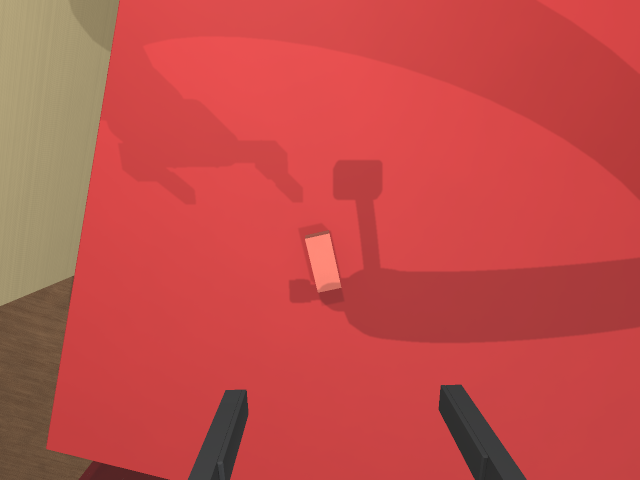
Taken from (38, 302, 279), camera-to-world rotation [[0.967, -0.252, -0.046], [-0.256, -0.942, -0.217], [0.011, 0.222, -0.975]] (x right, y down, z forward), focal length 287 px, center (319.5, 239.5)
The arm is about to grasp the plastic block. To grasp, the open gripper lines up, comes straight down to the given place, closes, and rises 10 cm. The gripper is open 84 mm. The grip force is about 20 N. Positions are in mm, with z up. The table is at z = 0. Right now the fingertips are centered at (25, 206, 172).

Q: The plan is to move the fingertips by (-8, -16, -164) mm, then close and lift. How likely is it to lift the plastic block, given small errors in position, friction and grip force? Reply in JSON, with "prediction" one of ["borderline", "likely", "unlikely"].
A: {"prediction": "borderline"}
